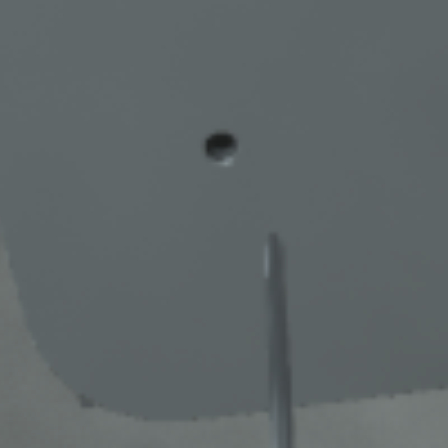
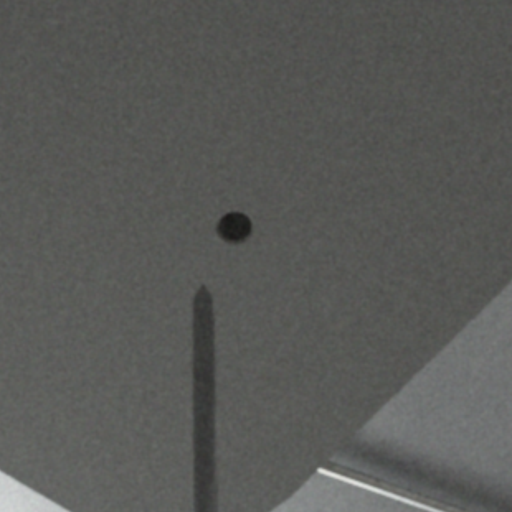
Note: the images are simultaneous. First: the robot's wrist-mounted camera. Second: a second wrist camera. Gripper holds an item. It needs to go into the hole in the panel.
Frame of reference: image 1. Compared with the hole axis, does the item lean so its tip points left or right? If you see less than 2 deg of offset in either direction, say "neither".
neither
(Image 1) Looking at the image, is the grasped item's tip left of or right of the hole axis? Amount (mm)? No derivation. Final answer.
5.5 mm right
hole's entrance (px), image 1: (221, 148)
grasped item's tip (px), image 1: (273, 233)
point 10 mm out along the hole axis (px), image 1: (220, 189)
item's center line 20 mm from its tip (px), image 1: (278, 341)
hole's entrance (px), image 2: (235, 227)
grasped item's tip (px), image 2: (203, 285)
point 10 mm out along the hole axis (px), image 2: (237, 276)
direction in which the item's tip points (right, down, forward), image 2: [0.00, -0.51, 0.86]
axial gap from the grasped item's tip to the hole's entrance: 18.8 mm
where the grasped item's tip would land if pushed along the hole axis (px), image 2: (202, 190)
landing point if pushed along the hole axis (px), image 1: (269, 152)
